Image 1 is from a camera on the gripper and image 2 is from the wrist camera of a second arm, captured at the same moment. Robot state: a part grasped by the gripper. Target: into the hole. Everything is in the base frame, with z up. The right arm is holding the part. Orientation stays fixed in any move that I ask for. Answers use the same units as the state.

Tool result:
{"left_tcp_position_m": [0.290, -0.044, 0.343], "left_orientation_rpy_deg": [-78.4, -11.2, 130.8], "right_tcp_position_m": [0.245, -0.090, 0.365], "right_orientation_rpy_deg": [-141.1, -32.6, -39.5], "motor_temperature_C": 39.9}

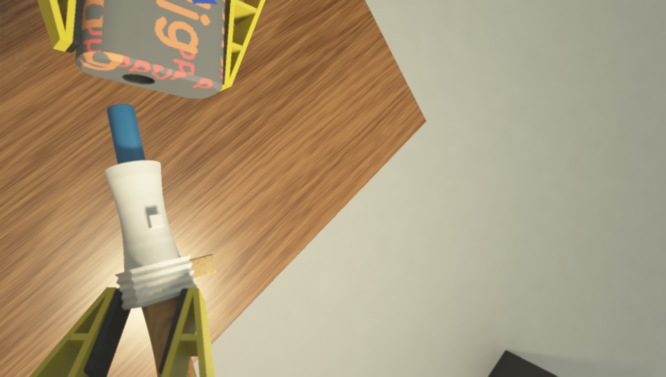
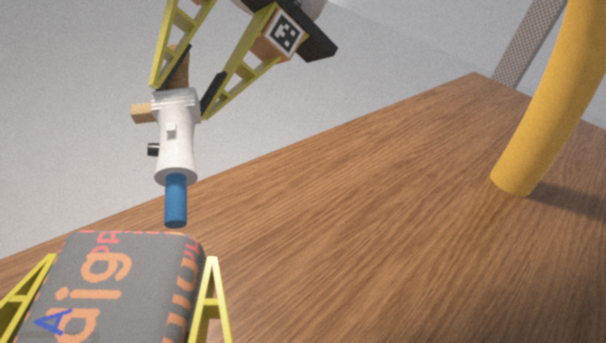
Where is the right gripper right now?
[0.245, -0.090, 0.365]
